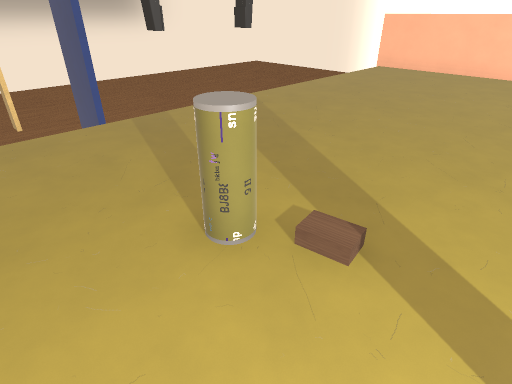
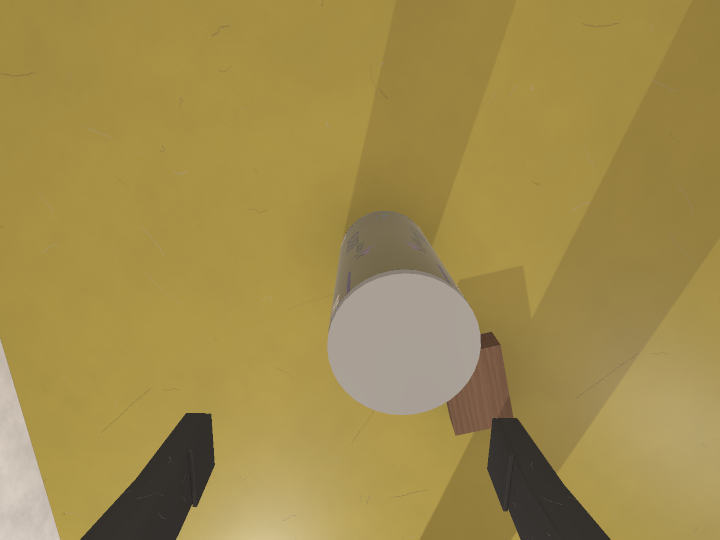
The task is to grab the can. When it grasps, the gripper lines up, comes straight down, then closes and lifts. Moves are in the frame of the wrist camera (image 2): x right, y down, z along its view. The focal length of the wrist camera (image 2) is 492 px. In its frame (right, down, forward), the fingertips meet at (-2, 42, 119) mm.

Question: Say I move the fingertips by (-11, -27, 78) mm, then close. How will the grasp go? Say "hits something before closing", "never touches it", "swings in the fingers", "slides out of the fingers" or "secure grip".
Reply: hits something before closing

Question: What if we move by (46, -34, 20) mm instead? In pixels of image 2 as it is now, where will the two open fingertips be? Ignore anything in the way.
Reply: (397, 293) and (632, 298)

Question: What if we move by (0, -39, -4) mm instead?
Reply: (208, 279) and (494, 284)
